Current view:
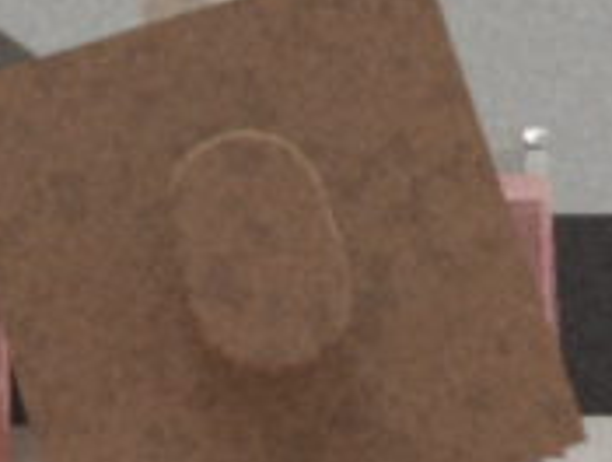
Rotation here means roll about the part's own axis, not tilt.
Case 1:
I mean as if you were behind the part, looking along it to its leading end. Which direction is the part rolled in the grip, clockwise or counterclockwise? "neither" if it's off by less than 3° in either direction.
Clockwise
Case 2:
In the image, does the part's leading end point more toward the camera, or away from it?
Toward
